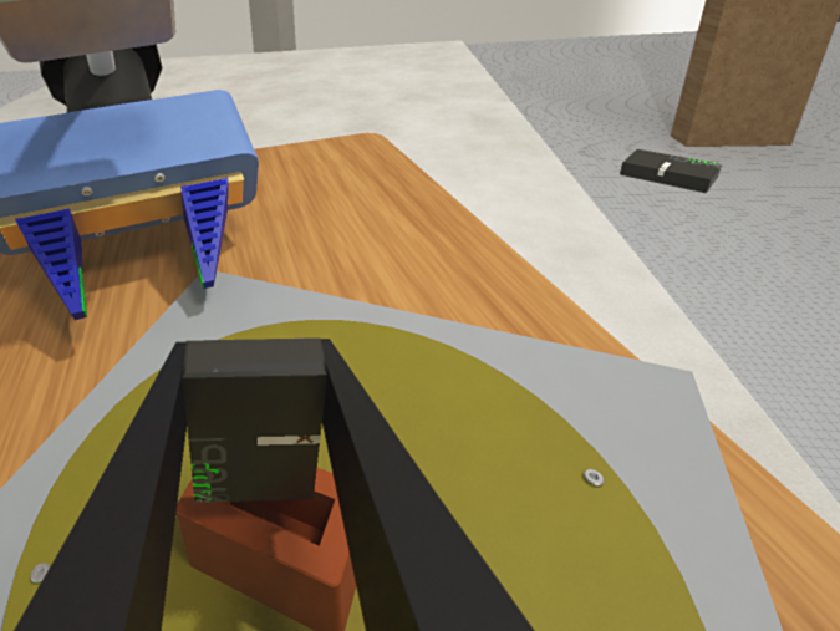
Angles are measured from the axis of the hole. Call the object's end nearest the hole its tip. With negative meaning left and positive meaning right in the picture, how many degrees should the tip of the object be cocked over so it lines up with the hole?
5°
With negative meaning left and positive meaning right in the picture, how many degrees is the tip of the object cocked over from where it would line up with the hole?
-5°
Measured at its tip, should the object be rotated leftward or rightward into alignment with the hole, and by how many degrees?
Rightward, 5°
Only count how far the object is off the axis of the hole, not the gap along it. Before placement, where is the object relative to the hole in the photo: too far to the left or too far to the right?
It's too far to the left.
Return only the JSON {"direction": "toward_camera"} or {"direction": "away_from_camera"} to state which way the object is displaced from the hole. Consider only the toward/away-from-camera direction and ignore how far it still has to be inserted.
{"direction": "toward_camera"}
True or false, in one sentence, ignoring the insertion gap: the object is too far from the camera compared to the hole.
False, it is not too far from the camera.
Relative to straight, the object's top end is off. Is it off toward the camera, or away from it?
toward
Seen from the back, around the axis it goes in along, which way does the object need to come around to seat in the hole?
Clockwise
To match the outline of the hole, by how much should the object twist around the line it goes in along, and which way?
Clockwise, 28°.
